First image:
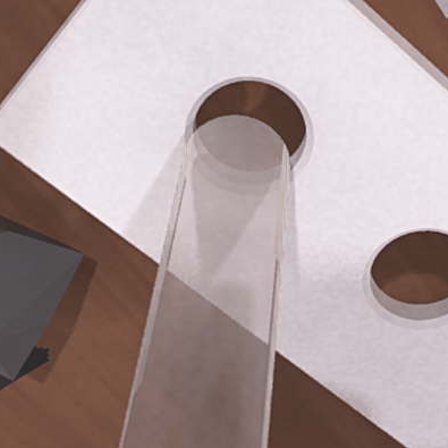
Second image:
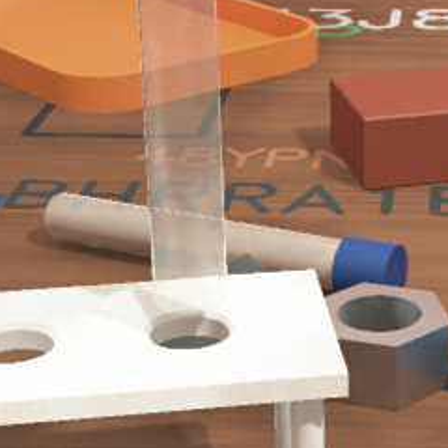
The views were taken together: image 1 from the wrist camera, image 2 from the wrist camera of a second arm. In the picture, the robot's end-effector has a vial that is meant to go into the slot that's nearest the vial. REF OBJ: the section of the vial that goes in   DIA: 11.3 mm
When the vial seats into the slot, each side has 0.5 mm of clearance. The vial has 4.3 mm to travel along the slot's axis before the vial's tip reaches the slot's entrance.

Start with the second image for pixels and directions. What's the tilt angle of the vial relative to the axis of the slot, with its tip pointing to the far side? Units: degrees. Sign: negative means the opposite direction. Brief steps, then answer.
Tip at (190, 301)
30 mm back along its center line: (182, 115)
If it were straight, that would be at (182, 116)
The difference has a component of 0.4 px to the far side
At about 2.09 px/mm, that's 0.4 / 2.09 = 0.2 mm
Its tail end leans asin(0.2 / 30) = 0° that way
So: 0
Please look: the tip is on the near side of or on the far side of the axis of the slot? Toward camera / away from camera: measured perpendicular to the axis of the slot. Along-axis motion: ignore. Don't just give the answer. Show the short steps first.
The second image: tip at (190, 301), slot at (189, 329)
The first image: tip at (236, 160), slot at (248, 138)
Let g be the gap along the axis, d the offset away from the second image's camera, and s the offset to the right in the second image
s ≈ 0.5 mm
In the second image it looks 4.3 mm out along the axis: 0.9 g + 0.44 d = 4.3
In the first image it looks -1.0 mm across the axis (right is positive): -0.59 d - 0.81 s = -1.0
Solving: g = 4.3 mm, d = 1.0 mm
So: far side
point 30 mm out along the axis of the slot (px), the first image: (228, 294)
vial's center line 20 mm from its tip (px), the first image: (221, 264)
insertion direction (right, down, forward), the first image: [0.09, -0.65, 0.75]
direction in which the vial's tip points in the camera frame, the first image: [0.09, -0.66, 0.75]
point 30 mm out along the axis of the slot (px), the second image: (180, 146)
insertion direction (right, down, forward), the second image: [0.01, 0.95, 0.30]
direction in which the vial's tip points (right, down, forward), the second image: [0.01, 0.95, 0.30]
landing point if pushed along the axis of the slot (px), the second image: (192, 326)
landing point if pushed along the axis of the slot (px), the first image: (239, 141)
